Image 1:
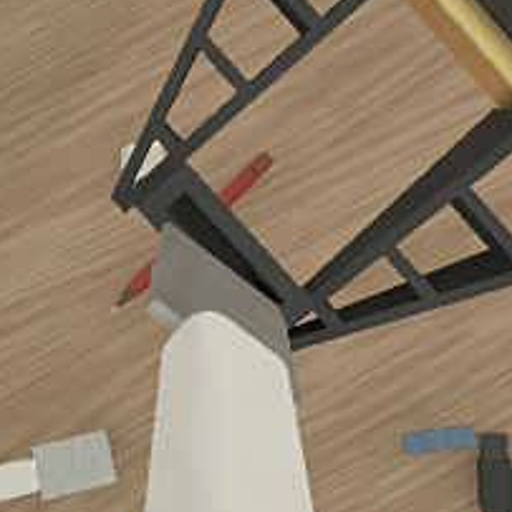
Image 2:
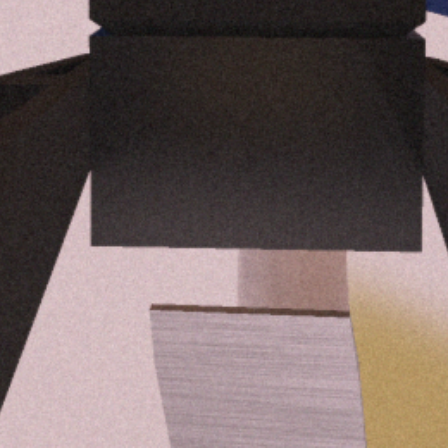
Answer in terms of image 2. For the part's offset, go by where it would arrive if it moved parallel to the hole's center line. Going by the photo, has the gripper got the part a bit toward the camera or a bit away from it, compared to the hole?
A bit away from the camera, 2.0 mm.
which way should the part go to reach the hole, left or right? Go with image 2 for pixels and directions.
right
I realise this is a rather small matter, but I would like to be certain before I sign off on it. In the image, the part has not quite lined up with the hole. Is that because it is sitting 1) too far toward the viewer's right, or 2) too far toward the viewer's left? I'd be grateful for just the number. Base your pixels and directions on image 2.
2
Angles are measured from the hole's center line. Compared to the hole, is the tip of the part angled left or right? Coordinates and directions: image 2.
Left.
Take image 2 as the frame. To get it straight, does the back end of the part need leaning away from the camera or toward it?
Toward the camera
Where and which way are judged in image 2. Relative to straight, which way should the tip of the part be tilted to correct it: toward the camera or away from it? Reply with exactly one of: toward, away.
away
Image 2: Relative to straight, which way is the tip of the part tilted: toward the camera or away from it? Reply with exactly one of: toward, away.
toward
